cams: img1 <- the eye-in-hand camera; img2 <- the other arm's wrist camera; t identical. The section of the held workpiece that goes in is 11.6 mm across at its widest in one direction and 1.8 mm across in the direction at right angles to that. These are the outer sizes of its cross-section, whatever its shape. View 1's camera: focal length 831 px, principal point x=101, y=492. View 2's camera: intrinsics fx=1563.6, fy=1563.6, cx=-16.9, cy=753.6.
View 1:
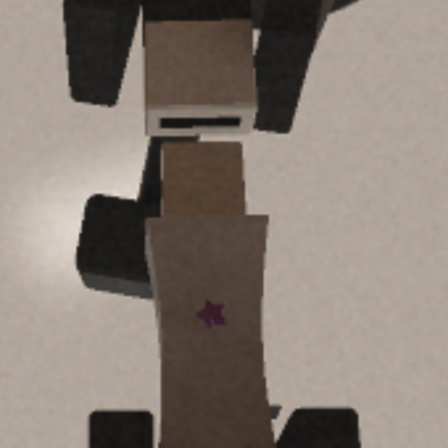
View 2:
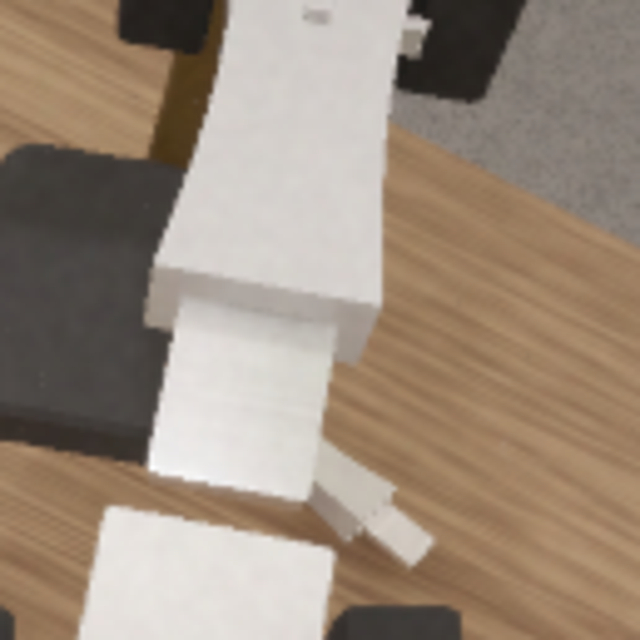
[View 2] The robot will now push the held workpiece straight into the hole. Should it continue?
Yes. It's lined up and straight, so guide it straight in.
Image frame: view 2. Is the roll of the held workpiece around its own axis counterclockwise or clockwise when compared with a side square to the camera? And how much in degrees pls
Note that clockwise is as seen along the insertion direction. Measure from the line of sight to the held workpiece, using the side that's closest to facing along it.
counterclockwise, 3°
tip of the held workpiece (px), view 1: x=201, y=146
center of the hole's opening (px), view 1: x=199, y=122
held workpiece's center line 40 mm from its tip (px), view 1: x=212, y=400
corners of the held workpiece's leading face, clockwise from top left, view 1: x=163, y=142, x=240, y=141, x=238, y=149, x=162, y=150
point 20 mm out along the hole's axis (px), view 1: x=205, y=240
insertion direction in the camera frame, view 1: [0.00, -0.96, 0.29]
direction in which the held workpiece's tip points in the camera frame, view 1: [0.00, -0.96, 0.29]
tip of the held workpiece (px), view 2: x=225, y=491
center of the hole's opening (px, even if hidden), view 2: x=215, y=543
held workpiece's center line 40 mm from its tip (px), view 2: x=310, y=39
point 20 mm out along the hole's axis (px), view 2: x=260, y=301
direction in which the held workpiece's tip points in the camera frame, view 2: [-0.21, 0.93, -0.29]
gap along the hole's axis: 4.1 mm
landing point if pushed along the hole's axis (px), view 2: x=215, y=543
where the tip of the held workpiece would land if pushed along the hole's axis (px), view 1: x=199, y=122
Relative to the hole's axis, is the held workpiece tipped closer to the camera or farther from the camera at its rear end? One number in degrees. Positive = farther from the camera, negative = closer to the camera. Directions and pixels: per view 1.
0
